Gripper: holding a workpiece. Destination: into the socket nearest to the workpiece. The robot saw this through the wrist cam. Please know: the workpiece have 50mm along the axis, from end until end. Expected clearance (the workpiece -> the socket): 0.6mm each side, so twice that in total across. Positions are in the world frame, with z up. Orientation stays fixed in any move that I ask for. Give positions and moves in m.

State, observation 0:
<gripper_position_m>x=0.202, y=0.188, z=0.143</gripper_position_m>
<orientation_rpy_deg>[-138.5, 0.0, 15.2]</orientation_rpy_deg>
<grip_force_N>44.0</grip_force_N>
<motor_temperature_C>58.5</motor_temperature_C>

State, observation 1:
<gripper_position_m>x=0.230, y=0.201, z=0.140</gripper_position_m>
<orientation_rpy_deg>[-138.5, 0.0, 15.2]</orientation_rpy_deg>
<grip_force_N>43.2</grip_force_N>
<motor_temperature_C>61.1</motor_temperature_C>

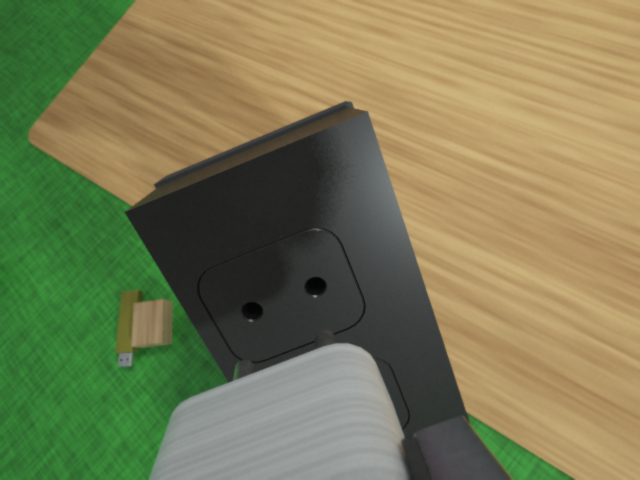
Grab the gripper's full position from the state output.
x=0.230, y=0.201, z=0.140
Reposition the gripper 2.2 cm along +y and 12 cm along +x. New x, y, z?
x=0.350, y=0.223, z=0.140
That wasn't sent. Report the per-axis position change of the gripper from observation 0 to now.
x=0.028, y=0.013, z=-0.003
